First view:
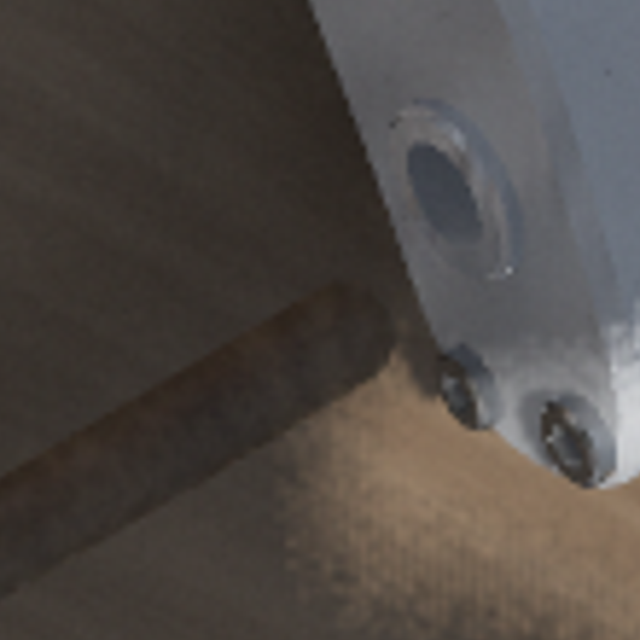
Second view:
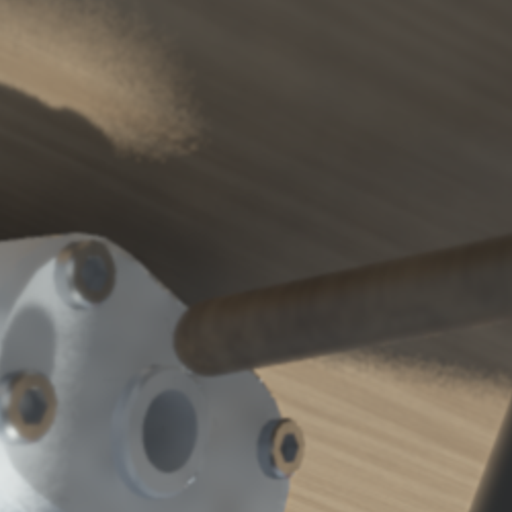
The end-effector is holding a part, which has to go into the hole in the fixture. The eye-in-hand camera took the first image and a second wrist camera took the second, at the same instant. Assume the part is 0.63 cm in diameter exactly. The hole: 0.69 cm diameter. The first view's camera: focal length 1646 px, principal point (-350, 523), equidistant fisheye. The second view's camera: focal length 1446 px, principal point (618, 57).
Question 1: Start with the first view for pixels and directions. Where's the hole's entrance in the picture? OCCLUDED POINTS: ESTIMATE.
(444, 197)
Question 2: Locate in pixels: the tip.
(385, 309)
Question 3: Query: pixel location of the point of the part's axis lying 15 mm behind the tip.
(177, 434)
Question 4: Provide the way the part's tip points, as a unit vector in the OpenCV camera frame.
[0.85, -0.50, -0.15]
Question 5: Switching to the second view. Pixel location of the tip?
(183, 343)
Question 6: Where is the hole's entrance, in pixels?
(170, 430)
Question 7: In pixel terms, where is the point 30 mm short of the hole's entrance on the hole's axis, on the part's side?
(480, 415)
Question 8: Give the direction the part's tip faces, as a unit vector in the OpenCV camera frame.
[-0.90, 0.23, 0.38]
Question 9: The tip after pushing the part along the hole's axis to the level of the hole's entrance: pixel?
(146, 346)
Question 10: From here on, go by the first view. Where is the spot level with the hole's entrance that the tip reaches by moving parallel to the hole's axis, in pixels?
(435, 280)
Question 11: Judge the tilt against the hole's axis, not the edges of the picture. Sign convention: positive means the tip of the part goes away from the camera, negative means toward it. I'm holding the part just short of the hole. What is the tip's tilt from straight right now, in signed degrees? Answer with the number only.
-5
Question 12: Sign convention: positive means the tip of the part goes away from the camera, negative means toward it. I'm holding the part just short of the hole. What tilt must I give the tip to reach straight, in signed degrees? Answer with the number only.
5
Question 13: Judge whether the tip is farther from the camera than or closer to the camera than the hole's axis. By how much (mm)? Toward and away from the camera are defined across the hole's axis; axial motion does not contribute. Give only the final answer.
7 mm farther
